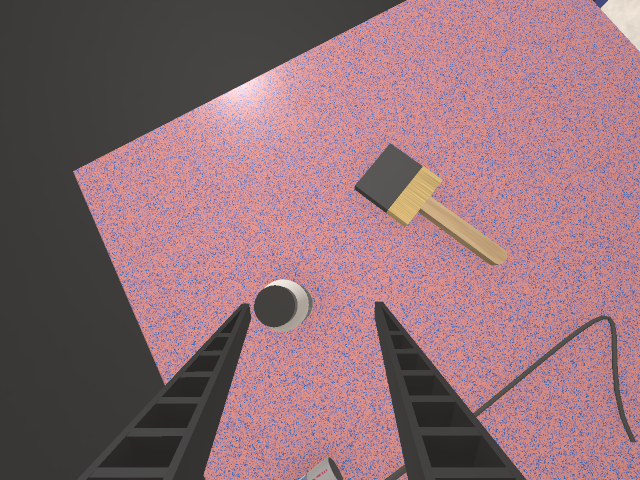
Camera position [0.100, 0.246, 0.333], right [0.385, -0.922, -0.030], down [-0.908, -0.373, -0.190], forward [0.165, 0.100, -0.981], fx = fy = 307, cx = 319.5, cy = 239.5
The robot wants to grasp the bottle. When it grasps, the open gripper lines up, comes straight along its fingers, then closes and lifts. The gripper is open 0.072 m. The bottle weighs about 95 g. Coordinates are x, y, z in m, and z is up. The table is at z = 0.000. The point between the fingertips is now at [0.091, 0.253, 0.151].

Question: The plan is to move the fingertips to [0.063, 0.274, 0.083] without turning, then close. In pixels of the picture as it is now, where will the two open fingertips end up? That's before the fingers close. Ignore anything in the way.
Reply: [233, 330] and [324, 329]

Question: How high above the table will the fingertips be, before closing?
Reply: 0.083 m

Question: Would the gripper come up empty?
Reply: Yes.
